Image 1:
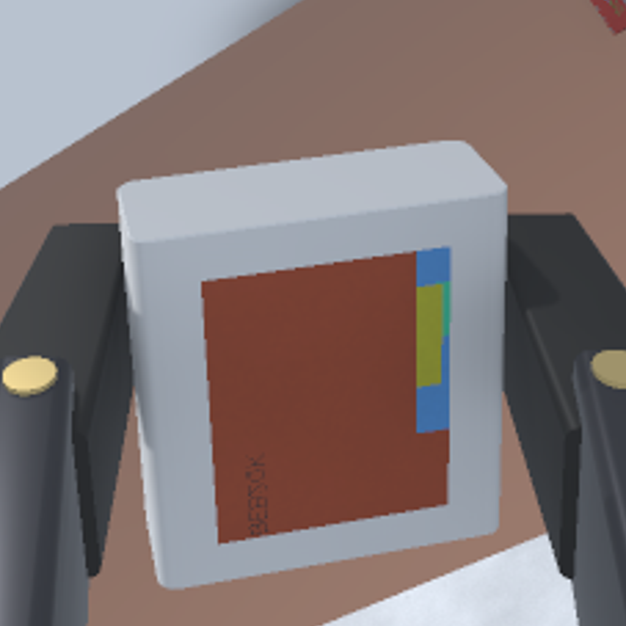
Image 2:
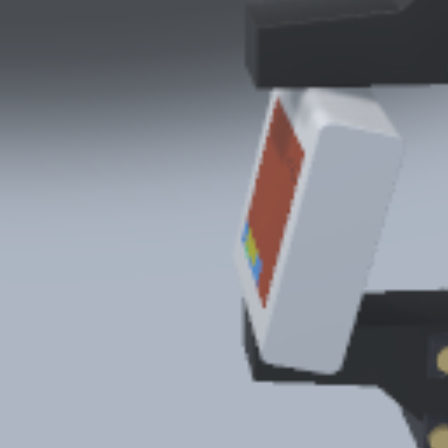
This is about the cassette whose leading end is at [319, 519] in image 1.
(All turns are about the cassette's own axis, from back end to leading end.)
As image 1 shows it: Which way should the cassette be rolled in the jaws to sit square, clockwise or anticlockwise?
clockwise

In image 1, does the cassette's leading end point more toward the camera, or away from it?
away

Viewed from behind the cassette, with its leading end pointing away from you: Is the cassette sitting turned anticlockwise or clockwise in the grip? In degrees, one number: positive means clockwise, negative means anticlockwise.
-13
